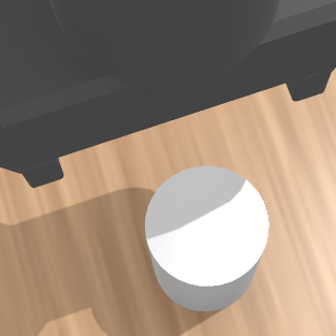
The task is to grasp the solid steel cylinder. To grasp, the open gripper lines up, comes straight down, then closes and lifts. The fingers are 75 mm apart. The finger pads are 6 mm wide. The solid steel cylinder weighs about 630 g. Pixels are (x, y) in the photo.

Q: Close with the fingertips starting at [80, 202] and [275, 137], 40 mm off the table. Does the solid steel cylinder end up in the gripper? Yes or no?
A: No
